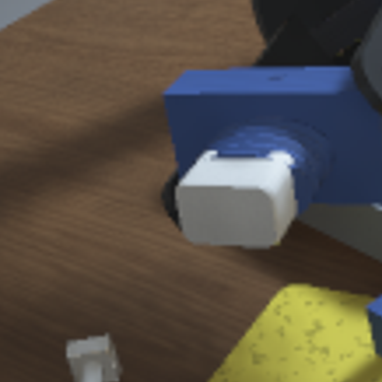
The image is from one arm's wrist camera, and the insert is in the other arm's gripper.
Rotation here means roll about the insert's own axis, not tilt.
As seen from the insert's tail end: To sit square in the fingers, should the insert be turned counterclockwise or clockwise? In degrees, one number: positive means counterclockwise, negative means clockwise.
-32
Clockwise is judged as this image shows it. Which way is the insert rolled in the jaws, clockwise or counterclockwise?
Clockwise
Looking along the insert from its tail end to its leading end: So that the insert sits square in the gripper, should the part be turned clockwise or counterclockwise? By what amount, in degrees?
32° clockwise
